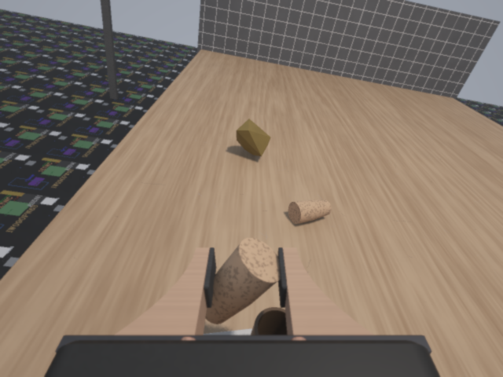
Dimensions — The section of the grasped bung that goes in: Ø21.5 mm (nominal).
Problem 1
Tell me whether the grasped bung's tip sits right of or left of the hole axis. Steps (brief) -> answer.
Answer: Lower end at (214, 308), hole at (278, 329)
Gap along the axis ≈ 11.7 mm
Pushed straight in, it lands at (211, 321)
Its miss has a component of 66.3 px left
Scale that way ≈ 1.94 px/mm
Offset = 66.3 / 1.94 = 34.2 mm
Answer: left
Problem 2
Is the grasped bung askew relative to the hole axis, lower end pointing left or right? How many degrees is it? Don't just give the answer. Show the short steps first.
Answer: Lower end at (214, 308)
30 mm back along its center line: (247, 273)
If it were straight, that would be at (221, 268)
The difference has a component of 25.8 px right
At about 2.26 px/mm, that's 25.8 / 2.26 = 11.4 mm
Its upper end leans asin(11.4 / 30) = 22° that way, so its lower end points left
Answer: 22° left
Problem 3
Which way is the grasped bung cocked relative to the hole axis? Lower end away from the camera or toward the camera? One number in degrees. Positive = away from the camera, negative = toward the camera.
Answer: -8
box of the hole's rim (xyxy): [257, 310, 299, 351]
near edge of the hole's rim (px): (274, 350)
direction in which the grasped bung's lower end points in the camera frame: [-0.56, 0.70, 0.45]
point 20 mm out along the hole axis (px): (287, 307)
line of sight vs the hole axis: 33°
